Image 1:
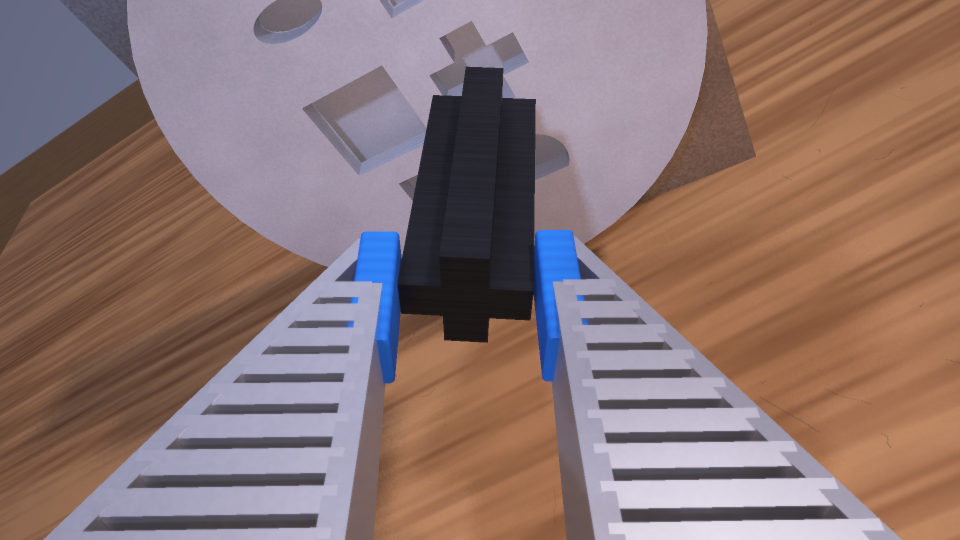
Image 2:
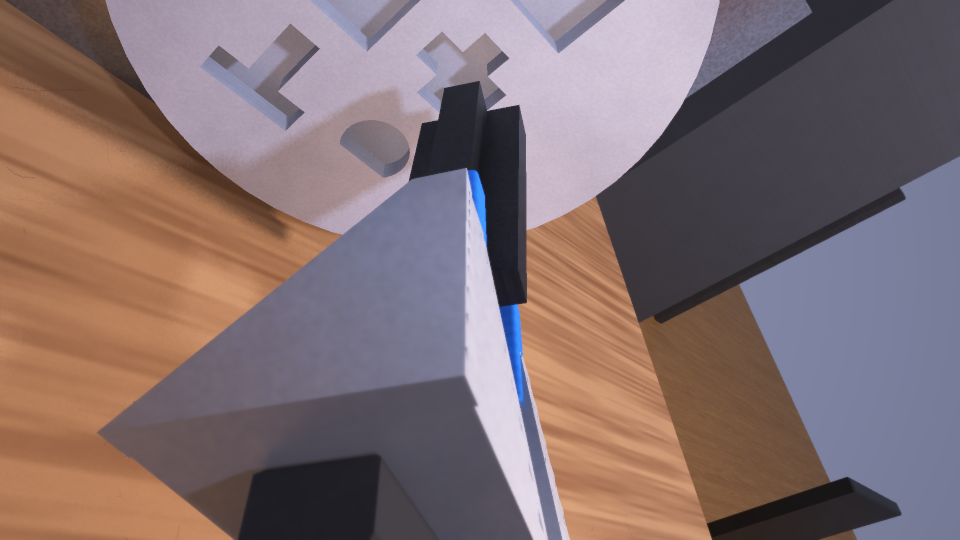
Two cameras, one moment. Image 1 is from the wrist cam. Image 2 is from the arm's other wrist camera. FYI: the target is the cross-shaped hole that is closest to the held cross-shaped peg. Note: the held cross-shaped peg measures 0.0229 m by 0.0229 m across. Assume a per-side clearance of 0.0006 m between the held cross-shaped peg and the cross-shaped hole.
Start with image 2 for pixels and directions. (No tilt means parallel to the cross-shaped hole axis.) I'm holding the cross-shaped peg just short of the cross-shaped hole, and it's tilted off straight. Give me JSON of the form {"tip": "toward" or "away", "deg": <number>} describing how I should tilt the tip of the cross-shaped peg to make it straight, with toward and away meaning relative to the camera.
{"tip": "toward", "deg": 3.8}

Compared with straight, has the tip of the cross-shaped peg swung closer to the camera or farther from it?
farther

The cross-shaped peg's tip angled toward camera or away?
away

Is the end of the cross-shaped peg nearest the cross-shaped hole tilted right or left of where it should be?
right

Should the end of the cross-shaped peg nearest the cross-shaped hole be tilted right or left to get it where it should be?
left

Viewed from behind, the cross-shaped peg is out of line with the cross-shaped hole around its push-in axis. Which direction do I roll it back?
Counterclockwise

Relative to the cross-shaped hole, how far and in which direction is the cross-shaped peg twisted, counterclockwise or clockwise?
It's twisted 28.9° clockwise.

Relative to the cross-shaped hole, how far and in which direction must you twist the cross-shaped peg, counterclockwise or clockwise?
Twist it 28.9° counterclockwise.

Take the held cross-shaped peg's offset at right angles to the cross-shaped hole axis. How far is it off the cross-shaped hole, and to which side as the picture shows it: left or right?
2.7 mm to the right

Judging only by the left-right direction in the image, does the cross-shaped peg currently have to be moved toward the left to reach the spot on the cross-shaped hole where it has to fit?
Yes

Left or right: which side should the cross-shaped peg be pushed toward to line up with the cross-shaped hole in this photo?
left
